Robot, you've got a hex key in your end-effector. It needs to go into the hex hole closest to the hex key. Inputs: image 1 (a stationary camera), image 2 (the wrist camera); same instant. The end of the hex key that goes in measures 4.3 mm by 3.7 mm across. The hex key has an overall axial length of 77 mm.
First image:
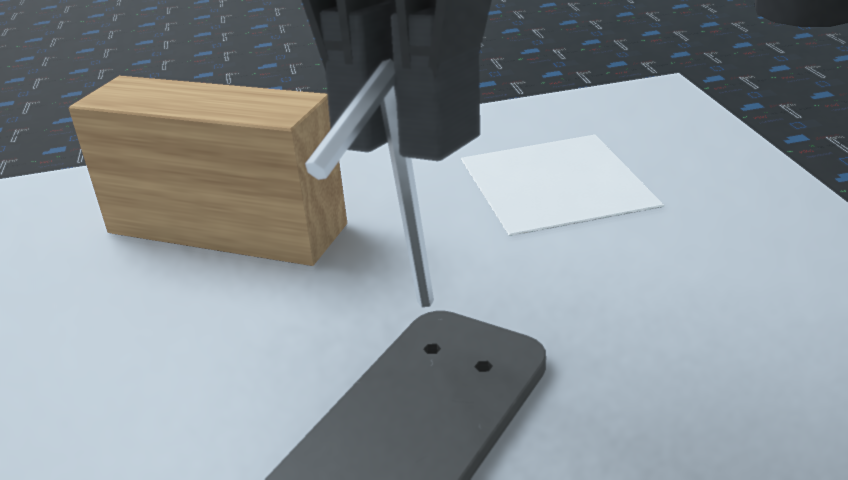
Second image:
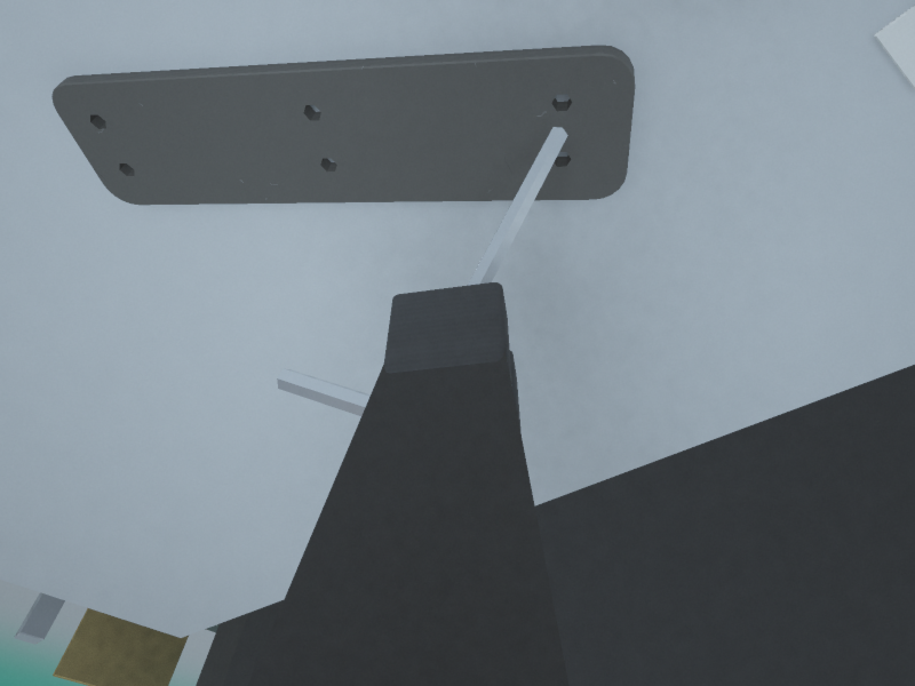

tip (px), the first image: [425, 301]
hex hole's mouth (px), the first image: [432, 348]
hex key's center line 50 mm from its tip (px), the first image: [402, 167]
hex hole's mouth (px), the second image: [561, 102]
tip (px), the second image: [558, 133]
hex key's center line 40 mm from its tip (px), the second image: [489, 264]
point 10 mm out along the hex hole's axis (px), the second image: [560, 124]
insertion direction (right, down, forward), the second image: [0.15, -0.75, 0.65]
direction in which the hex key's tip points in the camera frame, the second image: [0.41, -0.79, 0.46]
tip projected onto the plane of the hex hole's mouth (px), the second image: [561, 99]
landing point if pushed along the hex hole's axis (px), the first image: [429, 348]
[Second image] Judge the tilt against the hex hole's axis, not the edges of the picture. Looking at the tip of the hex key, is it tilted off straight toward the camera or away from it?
Toward
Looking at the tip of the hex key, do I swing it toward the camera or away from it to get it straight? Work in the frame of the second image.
Away
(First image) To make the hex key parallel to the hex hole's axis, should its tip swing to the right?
no
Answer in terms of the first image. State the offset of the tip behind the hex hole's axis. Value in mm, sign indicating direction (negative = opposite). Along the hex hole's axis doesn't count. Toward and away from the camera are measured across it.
+0.4
